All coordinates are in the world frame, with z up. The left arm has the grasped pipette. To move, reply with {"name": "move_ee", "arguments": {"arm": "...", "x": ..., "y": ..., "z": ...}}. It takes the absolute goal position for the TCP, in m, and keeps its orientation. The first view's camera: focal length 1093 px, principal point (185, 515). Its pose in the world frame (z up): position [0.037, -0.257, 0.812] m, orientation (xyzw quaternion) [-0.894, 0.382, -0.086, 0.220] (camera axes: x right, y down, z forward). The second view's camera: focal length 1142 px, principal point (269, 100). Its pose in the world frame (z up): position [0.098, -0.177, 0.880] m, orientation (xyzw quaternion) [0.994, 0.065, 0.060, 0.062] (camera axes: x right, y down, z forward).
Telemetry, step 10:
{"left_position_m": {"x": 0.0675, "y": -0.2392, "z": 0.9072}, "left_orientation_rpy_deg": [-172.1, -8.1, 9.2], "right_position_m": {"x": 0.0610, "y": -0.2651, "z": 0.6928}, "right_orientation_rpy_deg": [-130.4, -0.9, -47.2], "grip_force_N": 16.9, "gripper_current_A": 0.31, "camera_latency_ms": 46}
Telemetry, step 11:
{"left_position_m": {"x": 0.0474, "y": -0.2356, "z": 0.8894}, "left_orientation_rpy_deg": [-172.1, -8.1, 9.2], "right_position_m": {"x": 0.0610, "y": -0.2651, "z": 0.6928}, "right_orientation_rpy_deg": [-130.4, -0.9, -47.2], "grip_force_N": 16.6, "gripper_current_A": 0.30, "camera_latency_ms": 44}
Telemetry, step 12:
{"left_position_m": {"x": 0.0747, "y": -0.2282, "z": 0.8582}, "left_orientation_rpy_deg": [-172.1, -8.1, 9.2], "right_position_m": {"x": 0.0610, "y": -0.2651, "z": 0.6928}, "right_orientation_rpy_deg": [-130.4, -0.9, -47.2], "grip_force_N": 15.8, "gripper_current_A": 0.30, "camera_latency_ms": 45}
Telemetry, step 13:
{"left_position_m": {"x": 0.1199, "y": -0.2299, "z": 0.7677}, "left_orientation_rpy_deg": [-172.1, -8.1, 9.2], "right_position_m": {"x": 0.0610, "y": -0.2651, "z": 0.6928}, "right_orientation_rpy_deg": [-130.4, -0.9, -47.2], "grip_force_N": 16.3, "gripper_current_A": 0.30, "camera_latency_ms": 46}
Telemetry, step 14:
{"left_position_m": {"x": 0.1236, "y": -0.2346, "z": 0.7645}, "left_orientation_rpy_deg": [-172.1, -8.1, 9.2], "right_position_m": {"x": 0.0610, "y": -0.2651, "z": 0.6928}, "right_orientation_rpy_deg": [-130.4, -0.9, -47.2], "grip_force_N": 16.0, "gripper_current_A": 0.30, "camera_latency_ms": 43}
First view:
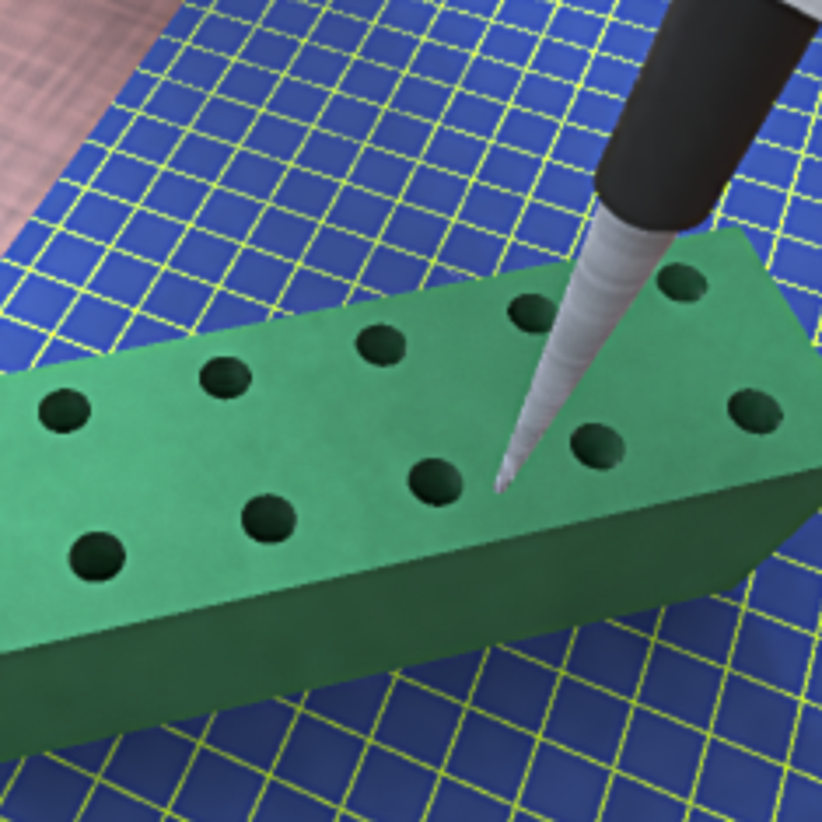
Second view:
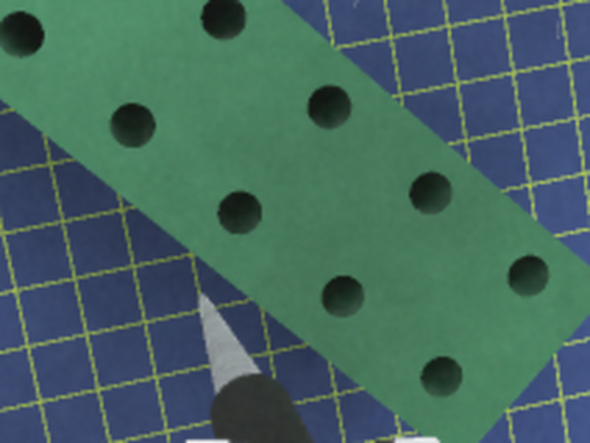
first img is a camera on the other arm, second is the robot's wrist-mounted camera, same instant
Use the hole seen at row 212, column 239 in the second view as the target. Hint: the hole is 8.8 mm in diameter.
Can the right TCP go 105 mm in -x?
{"name": "move_ee", "arguments": {"arm": "right", "x": -0.0440, "y": -0.2651, "z": 0.6928}}
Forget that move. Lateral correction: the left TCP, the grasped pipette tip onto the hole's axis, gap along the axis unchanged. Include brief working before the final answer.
Now at {"x": 0.1236, "y": -0.2346, "z": 0.7645}
Move by {"x": 0.0072, "y": 0.0113, "z": 0.0000}
x: 0.1236 + 0.0072 = 0.1308
y: -0.2346 + 0.0113 = -0.2233
z: 0.7645 + 0.0000 = 0.7645
So: {"name": "move_ee", "arguments": {"arm": "left", "x": 0.1308, "y": -0.2233, "z": 0.7645}}
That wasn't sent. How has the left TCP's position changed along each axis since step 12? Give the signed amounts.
{"x": 0.0489, "y": -0.0064, "z": -0.0937}
